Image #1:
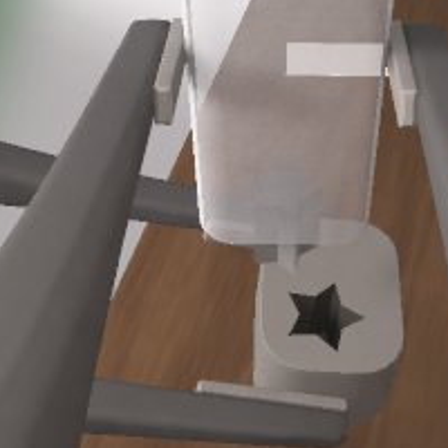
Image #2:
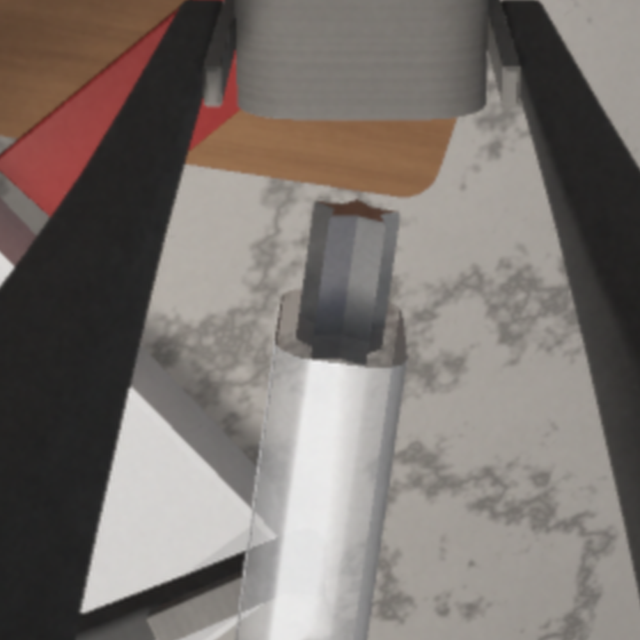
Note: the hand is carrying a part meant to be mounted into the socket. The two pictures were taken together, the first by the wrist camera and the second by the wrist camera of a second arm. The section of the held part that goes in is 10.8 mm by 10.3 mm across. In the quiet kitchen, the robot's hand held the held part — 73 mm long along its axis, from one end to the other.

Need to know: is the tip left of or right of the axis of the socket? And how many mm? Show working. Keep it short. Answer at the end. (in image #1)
Tip at (283, 246), socket at (322, 315)
Gap along the axis ≈ 12.0 mm
Pushed straight in, it lands at (276, 290)
Its miss has a component of 49.7 px left
Scale that way ≈ 6.03 px/mm
Offset = 49.7 / 6.03 = 8.2 mm
So: left, 8.2 mm
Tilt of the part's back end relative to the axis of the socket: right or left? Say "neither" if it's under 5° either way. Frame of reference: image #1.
neither
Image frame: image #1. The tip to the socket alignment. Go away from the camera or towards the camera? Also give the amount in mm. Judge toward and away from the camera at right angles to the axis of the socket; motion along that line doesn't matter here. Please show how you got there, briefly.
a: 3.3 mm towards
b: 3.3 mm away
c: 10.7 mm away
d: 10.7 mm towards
Image #1: tip at (283, 246), socket at (322, 315)
Image #2: tip at (357, 209), socket at (322, 97)
Let g be the gap along the axis, d the offset away from image #1's camera, and s the offset to the right in image #1
s ≈ -8.2 mm
In image #1 it looks 9.3 mm out along the axis: 0.57 g + 0.82 d + 0.03 s = 9.3
In image #2 it looks 13.6 mm out along the axis: 0.97 g - 0.03 d - 0.25 s = 13.6
Solving: g = 12.0 mm, d = 3.3 mm
So: a
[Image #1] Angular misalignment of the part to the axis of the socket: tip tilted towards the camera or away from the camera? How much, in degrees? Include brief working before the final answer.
If it were straight, the part would be seen about 37° from end-on
It's seen about 29° from end-on
Its back end leans 37 - 29 = 8° towards the camera, so its tip points away from the camera
So: away, 8°
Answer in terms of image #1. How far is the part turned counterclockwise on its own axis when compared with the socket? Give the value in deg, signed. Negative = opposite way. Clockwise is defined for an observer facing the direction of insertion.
0
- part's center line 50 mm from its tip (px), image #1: (286, 55)
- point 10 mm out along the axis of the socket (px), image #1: (330, 279)
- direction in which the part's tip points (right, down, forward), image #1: [-0.01, 0.63, 0.77]
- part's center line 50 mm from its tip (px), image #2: (303, 599)
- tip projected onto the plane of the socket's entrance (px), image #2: (357, 114)
